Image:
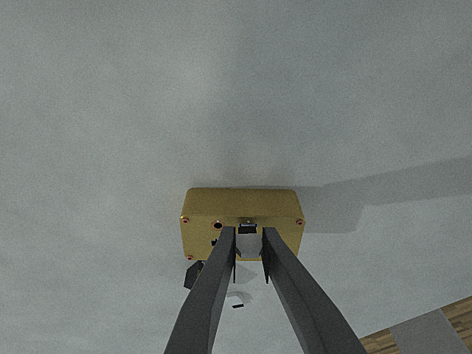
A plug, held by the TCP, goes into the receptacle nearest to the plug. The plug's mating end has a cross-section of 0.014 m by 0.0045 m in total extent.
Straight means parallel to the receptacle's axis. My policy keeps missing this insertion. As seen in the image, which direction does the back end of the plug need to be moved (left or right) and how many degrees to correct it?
Left, 3 degrees
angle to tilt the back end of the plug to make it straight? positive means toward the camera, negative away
-4°
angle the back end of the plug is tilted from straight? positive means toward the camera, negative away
+4°
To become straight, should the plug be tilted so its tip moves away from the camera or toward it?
It should be tilted so its tip moves toward the camera.
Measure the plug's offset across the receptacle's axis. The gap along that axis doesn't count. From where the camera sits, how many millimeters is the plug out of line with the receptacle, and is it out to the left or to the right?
1.3 mm, to the left
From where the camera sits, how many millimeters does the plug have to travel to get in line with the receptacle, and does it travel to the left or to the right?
1.3 mm, to the right
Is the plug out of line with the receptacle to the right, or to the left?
left
